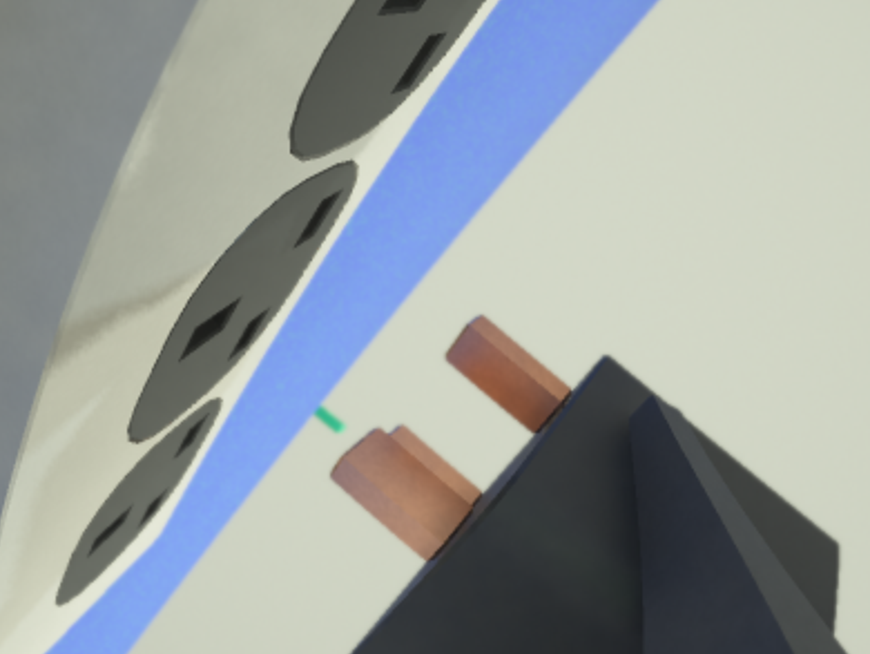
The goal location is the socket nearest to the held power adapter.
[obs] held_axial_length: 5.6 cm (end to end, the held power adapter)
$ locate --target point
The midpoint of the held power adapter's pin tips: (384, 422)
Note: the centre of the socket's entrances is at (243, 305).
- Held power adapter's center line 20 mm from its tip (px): (509, 527)
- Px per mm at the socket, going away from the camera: 1.8
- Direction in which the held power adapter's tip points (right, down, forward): [-0.77, -0.63, 0.10]
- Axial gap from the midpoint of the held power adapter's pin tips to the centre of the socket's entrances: 22.8 mm
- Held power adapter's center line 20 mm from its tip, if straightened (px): (512, 520)
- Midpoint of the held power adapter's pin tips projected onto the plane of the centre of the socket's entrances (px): (243, 305)
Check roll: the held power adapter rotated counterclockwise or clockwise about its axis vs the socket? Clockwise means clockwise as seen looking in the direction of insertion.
Counterclockwise
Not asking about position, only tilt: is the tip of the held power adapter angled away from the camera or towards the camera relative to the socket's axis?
Away
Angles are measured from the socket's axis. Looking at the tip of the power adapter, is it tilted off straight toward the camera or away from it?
Away
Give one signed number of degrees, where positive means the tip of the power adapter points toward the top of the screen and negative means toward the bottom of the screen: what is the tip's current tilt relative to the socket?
2.8
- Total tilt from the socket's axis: 7.5°
